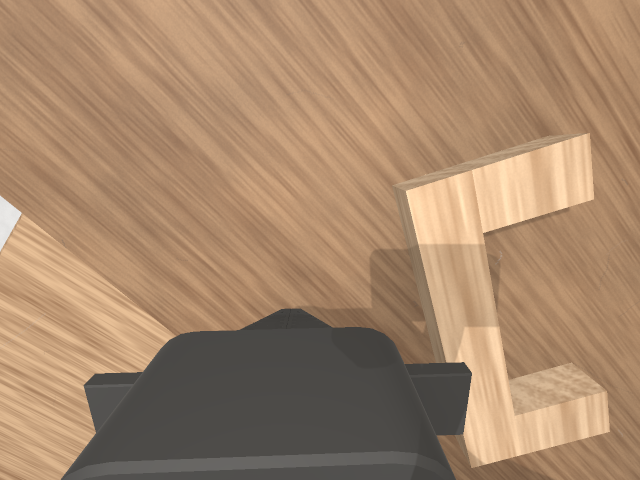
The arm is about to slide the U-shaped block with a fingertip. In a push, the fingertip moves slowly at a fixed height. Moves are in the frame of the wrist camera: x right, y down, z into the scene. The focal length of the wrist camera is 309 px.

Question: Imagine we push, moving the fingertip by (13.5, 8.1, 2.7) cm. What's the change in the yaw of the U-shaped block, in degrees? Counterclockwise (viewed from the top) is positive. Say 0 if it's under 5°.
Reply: 20
